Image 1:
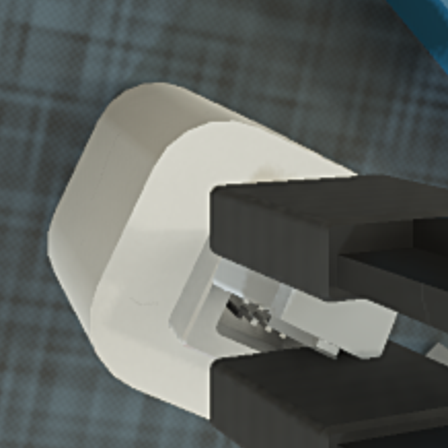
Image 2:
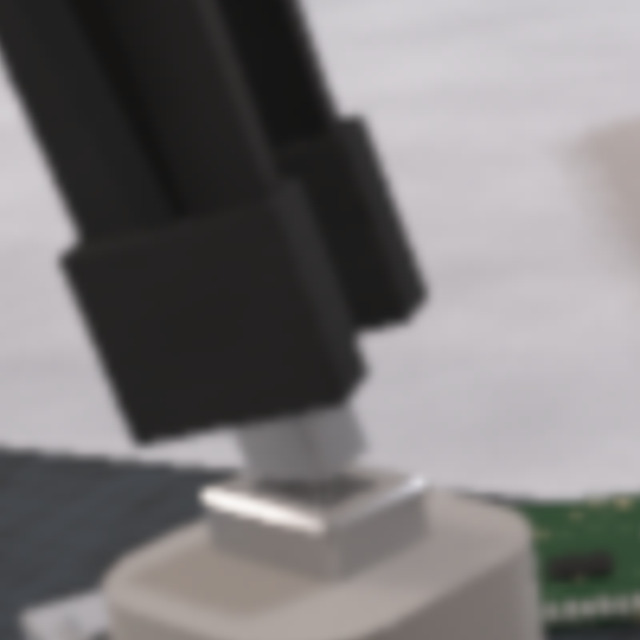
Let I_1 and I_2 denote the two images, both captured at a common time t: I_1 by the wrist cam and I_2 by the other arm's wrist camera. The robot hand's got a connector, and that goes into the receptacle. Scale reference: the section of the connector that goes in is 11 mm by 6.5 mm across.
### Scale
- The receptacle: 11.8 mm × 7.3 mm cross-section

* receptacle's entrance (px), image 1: (270, 322)
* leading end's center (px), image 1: (260, 273)
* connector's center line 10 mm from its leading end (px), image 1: (315, 296)
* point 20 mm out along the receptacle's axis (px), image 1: (348, 400)
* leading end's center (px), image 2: (309, 463)
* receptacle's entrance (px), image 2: (312, 485)
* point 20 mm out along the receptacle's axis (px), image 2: (284, 283)
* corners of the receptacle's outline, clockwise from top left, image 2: (241, 487), (296, 461), (383, 482), (328, 510)
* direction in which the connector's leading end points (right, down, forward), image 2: [0.33, 0.90, 0.27]
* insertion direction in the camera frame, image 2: [0.12, 0.95, 0.27]
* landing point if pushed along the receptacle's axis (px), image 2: (317, 518)
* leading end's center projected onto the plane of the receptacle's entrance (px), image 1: (243, 257)
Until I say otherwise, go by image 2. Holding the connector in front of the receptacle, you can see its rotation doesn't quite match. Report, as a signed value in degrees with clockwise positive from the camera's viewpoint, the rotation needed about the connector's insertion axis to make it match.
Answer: -2.6 degrees
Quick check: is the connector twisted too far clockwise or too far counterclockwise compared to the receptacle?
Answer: clockwise
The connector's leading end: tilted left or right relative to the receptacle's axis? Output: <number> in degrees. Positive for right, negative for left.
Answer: +12.6
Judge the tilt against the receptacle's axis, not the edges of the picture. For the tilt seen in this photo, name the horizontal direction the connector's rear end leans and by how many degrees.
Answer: Left, 12.6°
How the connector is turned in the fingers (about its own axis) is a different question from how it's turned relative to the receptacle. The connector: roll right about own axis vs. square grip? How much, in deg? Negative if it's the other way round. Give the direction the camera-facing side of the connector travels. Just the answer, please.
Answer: -27.1
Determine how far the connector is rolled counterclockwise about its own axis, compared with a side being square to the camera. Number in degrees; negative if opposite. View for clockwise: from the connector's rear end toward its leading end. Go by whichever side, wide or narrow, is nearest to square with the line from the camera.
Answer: +34.0
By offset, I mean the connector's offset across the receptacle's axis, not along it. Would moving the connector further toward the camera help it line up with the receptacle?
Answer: No
